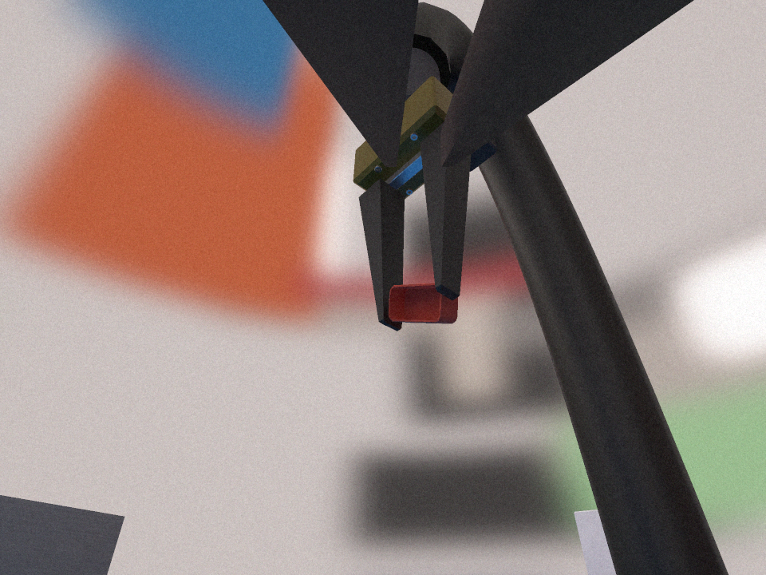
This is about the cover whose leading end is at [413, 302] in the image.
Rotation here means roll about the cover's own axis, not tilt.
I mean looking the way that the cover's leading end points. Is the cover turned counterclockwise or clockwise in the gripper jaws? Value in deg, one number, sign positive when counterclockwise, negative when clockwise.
24
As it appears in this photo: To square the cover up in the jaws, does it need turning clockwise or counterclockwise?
Counterclockwise
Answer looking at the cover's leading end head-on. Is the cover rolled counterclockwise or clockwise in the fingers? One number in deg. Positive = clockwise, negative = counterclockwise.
24
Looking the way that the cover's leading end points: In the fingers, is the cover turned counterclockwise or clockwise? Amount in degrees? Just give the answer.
Counterclockwise, 24°
